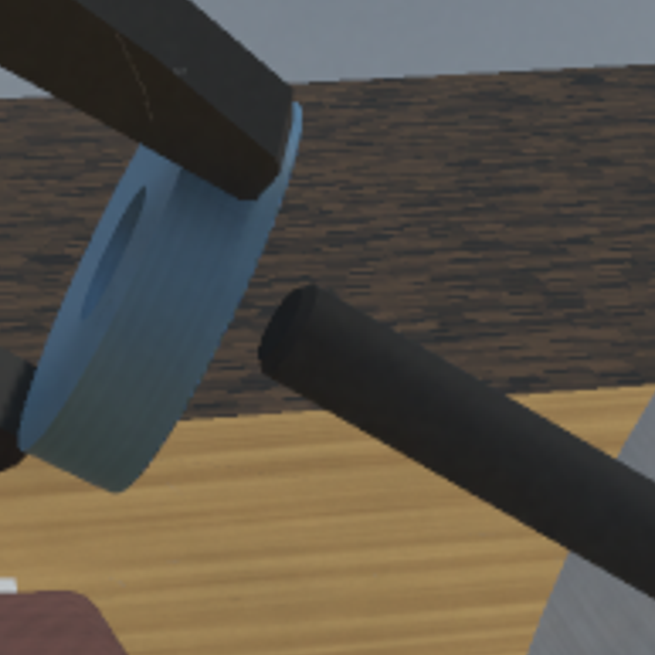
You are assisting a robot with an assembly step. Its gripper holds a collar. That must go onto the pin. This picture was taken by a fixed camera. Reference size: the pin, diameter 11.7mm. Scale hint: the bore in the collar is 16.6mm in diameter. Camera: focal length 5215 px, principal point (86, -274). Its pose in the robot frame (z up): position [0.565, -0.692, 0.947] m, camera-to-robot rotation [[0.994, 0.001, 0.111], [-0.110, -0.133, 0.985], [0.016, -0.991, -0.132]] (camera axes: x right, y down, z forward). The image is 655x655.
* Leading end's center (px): (206, 298)
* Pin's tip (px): (279, 323)
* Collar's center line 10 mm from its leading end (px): (126, 259)
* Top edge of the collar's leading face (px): (298, 103)
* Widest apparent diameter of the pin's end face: 82 px
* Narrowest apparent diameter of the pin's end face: 20 px
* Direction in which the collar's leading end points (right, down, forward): [0.90, 0.44, 0.08]
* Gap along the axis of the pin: 10.0 mm
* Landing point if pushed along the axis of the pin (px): (282, 341)
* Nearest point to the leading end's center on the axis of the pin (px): (204, 280)

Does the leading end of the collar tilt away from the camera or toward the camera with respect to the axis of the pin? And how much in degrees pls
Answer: Toward, 5.2°

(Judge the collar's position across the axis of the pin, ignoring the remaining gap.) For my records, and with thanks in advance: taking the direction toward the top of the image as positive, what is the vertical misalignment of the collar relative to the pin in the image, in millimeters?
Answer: -1.6 mm

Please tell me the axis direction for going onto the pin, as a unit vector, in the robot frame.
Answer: [0.86, 0.00, -0.51]

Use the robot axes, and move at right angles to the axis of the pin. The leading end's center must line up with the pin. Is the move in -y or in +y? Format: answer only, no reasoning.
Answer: +y

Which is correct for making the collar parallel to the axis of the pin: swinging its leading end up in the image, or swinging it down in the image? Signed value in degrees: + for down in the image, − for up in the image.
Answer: 4.4

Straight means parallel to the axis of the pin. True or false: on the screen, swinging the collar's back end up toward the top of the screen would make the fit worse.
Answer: False

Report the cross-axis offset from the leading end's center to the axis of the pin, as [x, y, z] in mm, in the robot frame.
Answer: [0.5, 5.2, 0.8]

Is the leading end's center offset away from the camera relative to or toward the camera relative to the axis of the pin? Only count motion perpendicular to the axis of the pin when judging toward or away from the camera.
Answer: Toward

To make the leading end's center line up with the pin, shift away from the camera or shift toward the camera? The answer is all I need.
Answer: Away
